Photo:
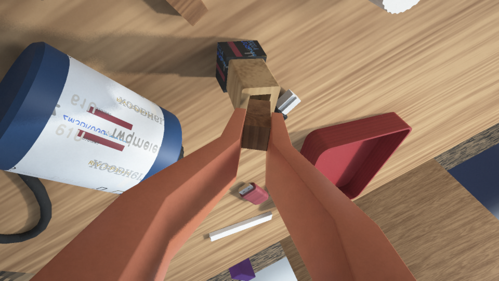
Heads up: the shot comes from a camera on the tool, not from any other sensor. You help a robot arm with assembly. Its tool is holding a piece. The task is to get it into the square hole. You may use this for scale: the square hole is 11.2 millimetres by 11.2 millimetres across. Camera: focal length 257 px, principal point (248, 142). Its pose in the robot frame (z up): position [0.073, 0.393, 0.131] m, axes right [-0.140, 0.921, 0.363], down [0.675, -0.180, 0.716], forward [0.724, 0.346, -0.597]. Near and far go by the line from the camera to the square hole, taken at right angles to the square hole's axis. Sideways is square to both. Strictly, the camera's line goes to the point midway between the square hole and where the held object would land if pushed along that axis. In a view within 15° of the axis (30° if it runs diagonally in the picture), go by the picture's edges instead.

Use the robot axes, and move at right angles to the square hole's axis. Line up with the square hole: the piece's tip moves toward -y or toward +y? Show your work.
Move to the right ≈ 1.4 mm, along [-0.49, 0.87, 0.07]
Move away from the viewer ≈ 0.8 mm, along [0.87, 0.49, 0.04]
y: 1.4 × 0.87 + 0.8 × 0.49 = 1.6 mm
=> +y
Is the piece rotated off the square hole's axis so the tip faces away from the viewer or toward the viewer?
Away
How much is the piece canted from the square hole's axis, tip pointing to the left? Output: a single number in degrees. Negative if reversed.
-11
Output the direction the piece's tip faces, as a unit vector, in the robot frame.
[0.30, 0.45, -0.84]
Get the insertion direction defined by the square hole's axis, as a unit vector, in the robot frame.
[0.00, 0.08, -1.00]
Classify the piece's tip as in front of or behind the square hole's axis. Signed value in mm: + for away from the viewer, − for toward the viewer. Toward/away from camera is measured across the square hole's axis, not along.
-0.8
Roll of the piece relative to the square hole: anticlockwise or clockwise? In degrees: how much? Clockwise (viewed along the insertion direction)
0 deg
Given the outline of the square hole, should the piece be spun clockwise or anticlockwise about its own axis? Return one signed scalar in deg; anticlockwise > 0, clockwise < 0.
0
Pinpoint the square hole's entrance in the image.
(258, 103)
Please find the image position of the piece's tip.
(258, 109)
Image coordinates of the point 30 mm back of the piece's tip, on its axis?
(255, 138)
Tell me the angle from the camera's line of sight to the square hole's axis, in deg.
45 deg
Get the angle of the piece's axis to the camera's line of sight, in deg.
21 deg
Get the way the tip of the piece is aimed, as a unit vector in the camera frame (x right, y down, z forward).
[0.07, -0.48, 0.88]
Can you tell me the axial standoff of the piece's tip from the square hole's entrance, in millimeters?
4.5 mm
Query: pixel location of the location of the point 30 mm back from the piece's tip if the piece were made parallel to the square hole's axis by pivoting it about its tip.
(281, 156)
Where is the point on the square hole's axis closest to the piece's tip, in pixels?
(261, 109)
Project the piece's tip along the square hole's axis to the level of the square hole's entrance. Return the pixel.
(255, 103)
